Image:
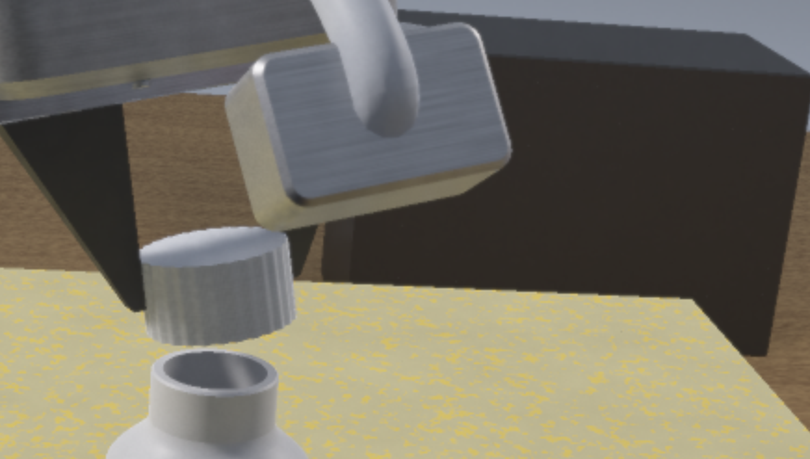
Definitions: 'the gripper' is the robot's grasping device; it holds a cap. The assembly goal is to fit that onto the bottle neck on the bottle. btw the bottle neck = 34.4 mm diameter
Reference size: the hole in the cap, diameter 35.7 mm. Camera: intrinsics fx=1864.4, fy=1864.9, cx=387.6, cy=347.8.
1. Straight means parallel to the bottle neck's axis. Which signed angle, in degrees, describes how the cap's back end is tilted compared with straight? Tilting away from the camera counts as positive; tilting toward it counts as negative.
+3.2°
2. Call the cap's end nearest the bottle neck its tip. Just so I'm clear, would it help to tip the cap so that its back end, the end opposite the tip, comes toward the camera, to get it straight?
Yes
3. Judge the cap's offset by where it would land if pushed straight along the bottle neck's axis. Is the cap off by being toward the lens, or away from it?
Toward the lens, 3.1 mm.
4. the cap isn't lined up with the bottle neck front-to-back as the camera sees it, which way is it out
forward, toward the camera
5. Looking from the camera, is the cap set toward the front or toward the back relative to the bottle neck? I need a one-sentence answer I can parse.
It is set toward the front.
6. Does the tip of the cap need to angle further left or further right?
Further left
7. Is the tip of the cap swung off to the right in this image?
Yes.
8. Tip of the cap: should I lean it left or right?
Left.
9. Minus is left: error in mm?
0.8 mm
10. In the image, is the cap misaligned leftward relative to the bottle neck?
No
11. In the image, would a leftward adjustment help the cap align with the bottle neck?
Yes
